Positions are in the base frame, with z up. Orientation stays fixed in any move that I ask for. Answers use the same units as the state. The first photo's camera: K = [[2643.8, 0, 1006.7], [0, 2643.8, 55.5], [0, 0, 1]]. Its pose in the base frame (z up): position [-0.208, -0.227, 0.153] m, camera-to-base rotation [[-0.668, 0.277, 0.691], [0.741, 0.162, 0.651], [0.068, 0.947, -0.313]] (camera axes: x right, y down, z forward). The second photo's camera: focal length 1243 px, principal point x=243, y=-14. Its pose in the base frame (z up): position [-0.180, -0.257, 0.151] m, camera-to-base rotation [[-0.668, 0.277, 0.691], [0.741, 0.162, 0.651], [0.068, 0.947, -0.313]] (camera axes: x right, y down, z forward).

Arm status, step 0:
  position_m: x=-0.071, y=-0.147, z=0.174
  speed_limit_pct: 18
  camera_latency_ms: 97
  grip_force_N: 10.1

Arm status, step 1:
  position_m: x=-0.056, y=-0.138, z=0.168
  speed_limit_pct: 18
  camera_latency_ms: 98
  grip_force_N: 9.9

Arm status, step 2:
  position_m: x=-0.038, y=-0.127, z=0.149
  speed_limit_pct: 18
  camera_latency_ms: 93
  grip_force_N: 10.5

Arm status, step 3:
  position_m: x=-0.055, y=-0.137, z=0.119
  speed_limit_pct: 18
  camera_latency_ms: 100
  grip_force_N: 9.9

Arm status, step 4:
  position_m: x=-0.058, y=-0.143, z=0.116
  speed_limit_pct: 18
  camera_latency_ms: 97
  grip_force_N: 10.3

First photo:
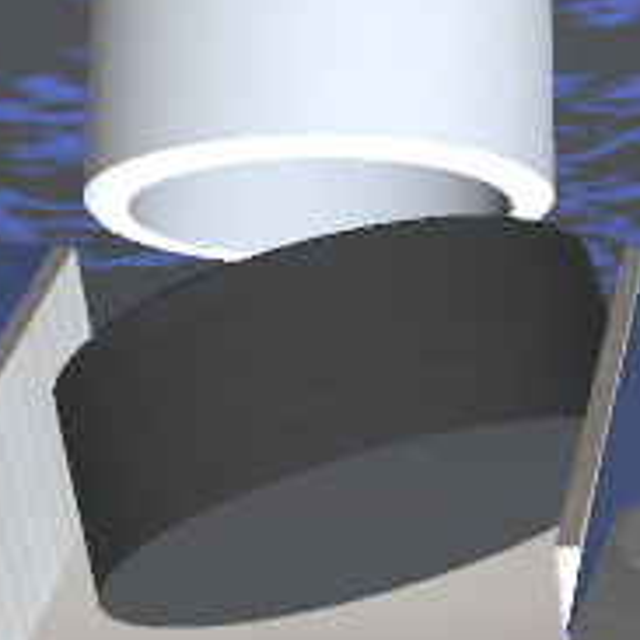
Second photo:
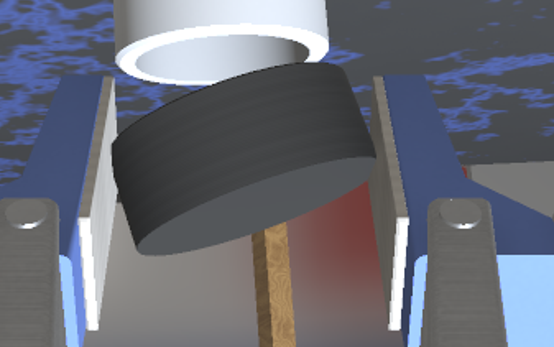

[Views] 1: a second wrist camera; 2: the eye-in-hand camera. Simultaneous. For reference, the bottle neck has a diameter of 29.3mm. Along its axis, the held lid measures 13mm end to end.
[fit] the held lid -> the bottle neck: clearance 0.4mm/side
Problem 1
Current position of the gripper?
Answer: x=-0.058, y=-0.143, z=0.116

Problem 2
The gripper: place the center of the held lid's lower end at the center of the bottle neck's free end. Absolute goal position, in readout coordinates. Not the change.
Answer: x=-0.059, y=-0.144, z=0.109

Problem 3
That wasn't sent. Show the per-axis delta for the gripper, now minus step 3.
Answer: x=-0.003, y=-0.006, z=-0.003
